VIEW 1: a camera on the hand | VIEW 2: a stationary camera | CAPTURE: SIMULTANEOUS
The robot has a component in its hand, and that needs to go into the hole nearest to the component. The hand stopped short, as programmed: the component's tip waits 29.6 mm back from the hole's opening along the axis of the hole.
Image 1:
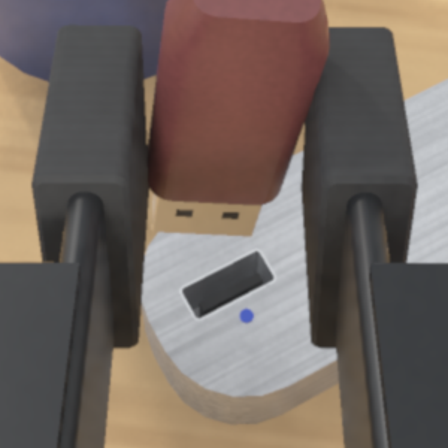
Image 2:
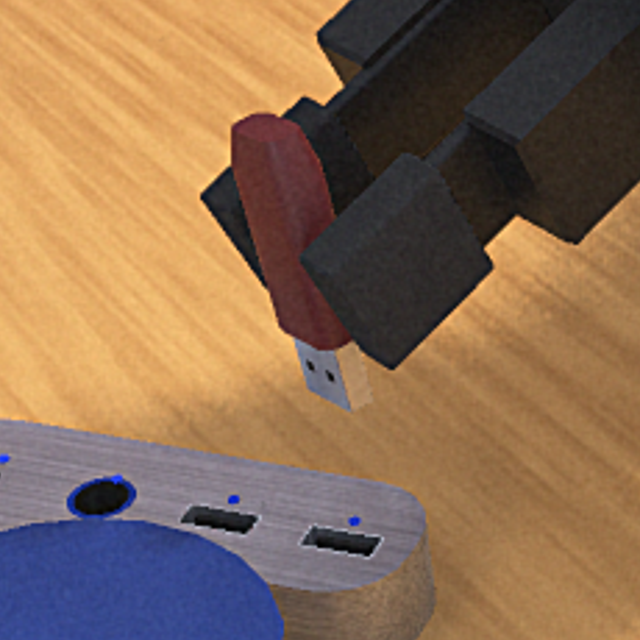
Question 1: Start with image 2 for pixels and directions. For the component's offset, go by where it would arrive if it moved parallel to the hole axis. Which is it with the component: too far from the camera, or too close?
Too close to the camera, 2.0 mm.
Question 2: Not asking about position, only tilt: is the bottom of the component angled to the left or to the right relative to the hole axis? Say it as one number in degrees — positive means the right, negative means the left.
6.1
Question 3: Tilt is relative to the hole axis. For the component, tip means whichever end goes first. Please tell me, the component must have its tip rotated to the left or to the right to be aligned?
To the left.
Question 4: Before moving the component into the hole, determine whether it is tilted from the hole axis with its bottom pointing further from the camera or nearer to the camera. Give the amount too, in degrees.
nearer, 3.2 degrees
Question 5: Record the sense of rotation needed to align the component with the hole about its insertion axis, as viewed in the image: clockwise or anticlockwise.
anticlockwise
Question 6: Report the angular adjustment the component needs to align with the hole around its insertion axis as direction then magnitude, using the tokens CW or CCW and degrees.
CCW 28.9
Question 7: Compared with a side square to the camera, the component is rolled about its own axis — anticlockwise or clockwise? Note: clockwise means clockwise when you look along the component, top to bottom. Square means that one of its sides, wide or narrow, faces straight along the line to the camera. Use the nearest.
anticlockwise
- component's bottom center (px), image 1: (202, 218)
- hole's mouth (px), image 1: (228, 284)
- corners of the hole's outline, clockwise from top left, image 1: (180, 289), (258, 249), (275, 279), (197, 320)
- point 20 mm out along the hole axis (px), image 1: (230, 232)
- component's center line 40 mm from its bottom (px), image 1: (247, 28)
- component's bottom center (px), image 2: (341, 395)
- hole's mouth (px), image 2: (341, 541)
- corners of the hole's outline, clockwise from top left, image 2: (312, 526), (382, 538), (370, 557), (299, 544)
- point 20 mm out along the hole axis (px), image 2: (325, 442)
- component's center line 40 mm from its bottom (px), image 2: (275, 164)
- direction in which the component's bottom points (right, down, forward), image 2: [0.15, 0.80, 0.58]
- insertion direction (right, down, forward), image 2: [0.03, 0.79, 0.61]
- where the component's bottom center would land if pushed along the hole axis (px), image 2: (363, 545)
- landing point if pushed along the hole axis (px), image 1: (202, 297)
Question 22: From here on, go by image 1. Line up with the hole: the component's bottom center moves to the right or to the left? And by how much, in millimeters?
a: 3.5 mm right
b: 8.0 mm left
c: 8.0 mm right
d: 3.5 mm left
a
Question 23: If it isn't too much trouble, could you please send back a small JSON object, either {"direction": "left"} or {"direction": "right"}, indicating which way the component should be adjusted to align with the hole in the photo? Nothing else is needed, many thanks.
{"direction": "right"}
